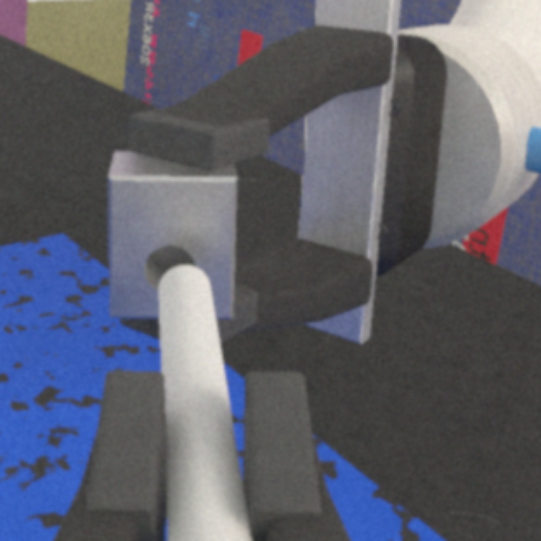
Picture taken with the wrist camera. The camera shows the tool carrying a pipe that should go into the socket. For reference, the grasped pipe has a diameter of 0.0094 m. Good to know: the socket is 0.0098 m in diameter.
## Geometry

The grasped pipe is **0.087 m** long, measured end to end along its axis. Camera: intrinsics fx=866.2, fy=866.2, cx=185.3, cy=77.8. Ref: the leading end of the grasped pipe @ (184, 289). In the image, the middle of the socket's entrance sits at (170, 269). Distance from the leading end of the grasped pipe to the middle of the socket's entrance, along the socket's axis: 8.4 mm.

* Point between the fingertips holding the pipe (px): (205, 430)
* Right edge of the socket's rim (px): (195, 269)
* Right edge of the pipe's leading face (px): (210, 289)
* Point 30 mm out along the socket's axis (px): (167, 350)
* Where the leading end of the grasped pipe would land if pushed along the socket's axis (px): (184, 269)
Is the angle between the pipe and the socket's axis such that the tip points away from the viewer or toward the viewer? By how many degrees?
0°
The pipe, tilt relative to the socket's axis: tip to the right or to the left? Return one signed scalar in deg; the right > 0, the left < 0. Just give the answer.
-3
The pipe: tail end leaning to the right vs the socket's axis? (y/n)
Yes
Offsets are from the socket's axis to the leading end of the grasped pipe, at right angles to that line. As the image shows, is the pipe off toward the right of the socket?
Yes
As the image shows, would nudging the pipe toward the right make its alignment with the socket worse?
Yes
